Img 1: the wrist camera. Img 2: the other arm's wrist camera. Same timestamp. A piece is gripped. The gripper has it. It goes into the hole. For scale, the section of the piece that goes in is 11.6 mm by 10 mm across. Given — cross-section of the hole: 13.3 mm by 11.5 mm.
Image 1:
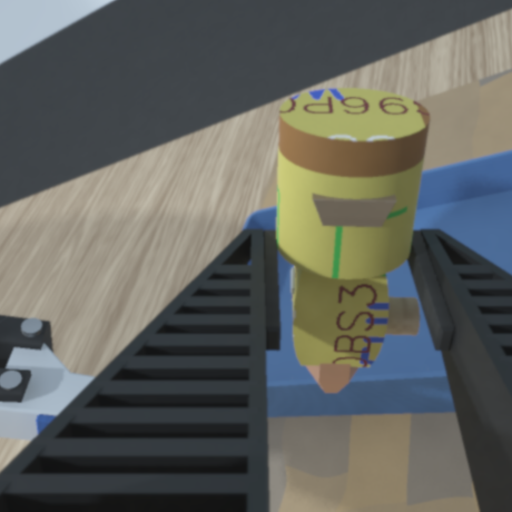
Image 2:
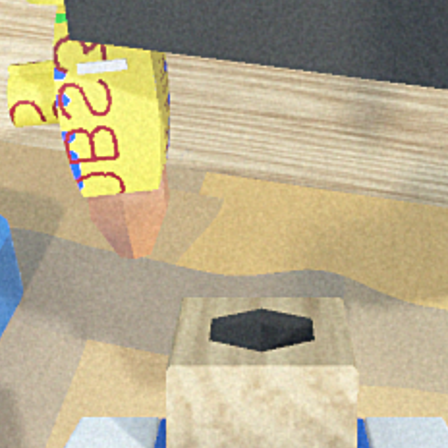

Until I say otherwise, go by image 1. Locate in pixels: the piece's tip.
(330, 385)

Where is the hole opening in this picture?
(191, 451)

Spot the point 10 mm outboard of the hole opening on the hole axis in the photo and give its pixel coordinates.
(190, 421)

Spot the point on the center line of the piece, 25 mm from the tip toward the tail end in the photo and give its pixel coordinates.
(338, 291)

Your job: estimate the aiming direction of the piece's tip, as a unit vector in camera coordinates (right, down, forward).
[0.00, 0.84, 0.55]

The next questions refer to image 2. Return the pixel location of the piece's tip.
(136, 252)

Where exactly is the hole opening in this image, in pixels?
(261, 329)

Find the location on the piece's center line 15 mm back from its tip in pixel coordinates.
(122, 144)

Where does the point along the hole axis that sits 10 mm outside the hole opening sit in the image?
(261, 241)

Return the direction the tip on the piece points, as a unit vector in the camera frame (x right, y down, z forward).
[0.11, 0.99, 0.14]

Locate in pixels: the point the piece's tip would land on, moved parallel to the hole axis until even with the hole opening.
(136, 255)

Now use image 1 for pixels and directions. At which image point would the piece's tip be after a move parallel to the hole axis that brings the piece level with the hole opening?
(330, 386)

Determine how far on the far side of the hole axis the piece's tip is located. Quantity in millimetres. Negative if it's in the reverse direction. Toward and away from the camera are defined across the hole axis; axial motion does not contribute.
18.3

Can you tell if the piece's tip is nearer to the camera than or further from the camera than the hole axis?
Further

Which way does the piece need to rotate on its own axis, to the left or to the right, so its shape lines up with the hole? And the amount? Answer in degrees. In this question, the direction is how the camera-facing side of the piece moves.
0 degrees

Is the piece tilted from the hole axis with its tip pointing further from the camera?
No

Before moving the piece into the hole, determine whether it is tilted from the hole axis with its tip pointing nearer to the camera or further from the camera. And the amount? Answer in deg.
6 degrees nearer

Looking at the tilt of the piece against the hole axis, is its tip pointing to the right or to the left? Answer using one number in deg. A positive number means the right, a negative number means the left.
4

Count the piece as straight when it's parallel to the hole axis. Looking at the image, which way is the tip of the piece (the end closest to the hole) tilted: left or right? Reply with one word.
right
